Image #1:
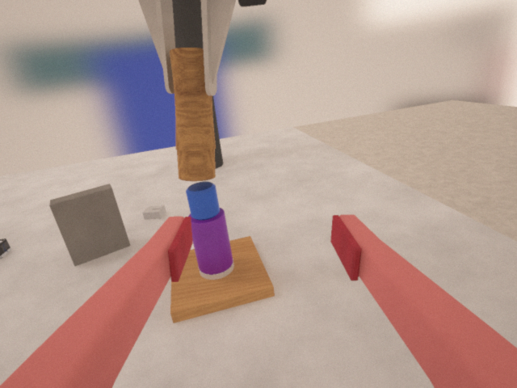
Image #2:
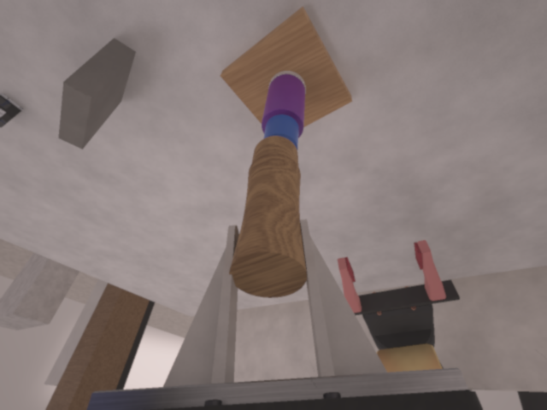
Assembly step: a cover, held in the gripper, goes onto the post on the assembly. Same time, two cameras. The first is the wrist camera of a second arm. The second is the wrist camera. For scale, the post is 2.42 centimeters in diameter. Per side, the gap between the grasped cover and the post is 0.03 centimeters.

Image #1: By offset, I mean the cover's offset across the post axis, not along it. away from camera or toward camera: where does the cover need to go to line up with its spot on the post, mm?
toward camera, 2 mm

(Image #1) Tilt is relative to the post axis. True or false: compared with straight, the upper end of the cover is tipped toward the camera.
False

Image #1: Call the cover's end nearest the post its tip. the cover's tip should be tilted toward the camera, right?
no

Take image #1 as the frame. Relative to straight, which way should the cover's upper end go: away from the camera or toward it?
Its upper end should go toward the camera.

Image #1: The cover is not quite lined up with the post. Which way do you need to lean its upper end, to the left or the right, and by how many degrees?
To the left, 9°
